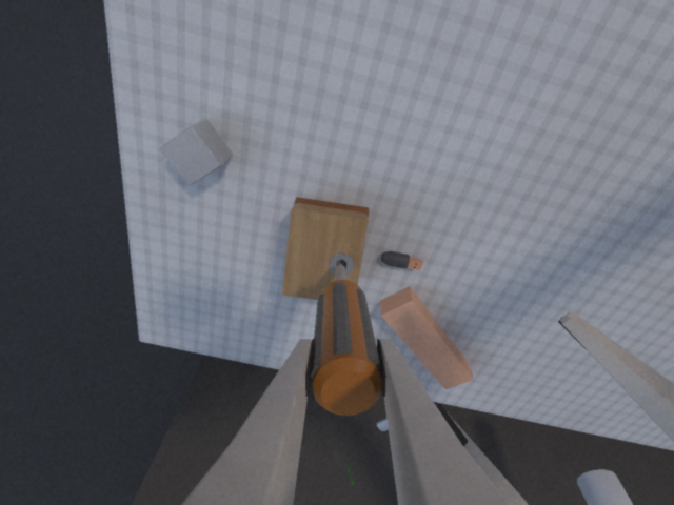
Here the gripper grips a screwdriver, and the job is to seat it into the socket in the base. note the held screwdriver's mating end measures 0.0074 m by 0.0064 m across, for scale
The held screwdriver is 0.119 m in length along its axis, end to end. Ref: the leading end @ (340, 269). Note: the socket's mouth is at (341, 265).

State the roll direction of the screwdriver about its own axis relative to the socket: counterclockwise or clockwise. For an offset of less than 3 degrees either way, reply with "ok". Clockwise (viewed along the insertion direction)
counterclockwise

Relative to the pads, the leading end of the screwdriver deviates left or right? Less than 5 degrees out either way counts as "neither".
neither

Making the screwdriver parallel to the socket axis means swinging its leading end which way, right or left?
right

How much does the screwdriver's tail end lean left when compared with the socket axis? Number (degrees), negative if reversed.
-2

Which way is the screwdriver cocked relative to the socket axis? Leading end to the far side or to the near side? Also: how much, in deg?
near side, 2 degrees

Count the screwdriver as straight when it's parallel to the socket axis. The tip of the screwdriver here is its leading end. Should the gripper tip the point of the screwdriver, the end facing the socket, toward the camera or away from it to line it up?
Away from it
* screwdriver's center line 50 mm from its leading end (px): (342, 302)
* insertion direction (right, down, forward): [0.00, -0.26, 0.97]
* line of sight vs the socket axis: 17 degrees
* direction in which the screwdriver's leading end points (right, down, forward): [-0.04, -0.30, 0.95]
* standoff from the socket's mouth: 11.3 mm
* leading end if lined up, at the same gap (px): (341, 270)
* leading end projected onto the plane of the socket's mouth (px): (340, 264)
